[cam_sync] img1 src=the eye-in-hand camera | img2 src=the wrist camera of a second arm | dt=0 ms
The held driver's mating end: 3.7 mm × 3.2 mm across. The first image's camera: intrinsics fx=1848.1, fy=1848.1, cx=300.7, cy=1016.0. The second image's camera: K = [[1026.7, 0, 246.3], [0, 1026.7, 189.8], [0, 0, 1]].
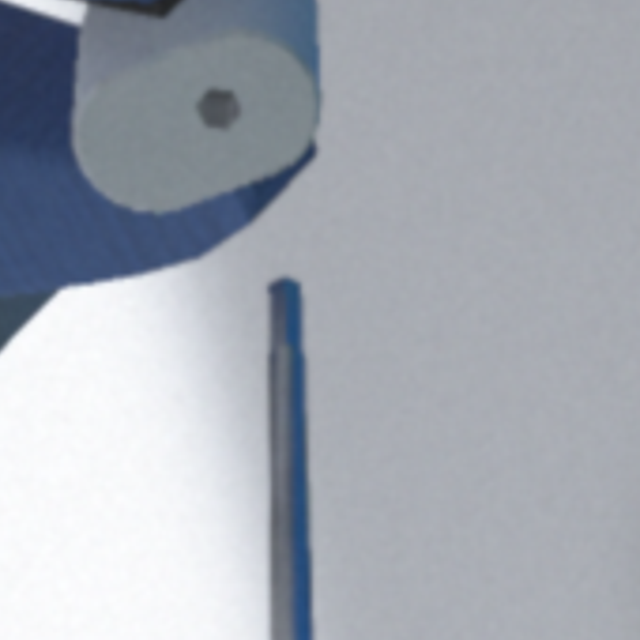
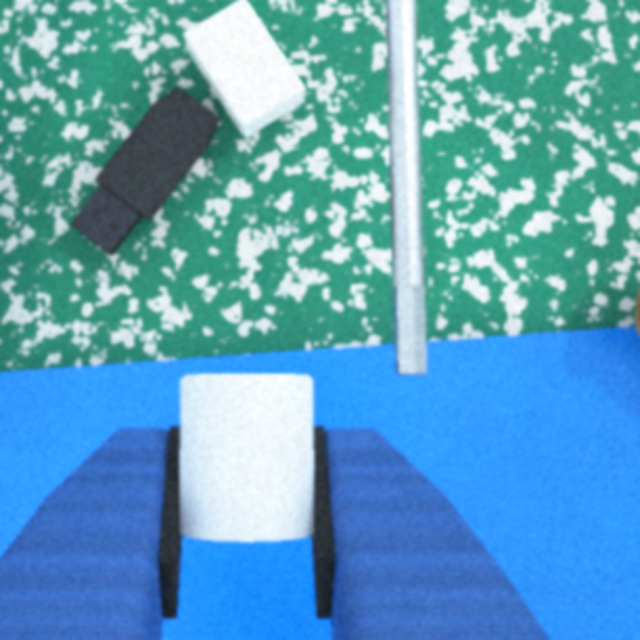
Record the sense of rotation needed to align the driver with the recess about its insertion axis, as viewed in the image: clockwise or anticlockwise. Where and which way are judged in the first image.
anticlockwise
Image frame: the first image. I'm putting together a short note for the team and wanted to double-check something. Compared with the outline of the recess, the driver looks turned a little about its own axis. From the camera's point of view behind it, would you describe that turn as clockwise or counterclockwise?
Clockwise
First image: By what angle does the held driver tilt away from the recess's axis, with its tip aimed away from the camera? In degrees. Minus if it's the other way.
0
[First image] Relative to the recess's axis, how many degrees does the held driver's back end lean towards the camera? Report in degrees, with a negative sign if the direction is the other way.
0
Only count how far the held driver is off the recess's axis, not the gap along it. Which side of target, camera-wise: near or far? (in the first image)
Far.
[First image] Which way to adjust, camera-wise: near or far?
Near.
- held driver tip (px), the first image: (285, 290)
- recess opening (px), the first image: (219, 109)
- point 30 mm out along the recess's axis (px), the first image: (217, 333)
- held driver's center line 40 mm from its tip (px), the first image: (290, 597)
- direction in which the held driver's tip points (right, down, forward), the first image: [-0.02, -0.85, 0.52]
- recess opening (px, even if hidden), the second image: (240, 377)
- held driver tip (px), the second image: (410, 375)
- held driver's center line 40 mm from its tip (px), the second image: (401, 36)
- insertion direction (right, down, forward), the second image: [0.00, 0.98, -0.20]
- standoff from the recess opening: 0.2 mm
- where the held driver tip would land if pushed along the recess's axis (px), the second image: (410, 377)
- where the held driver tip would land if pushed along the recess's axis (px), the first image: (285, 289)
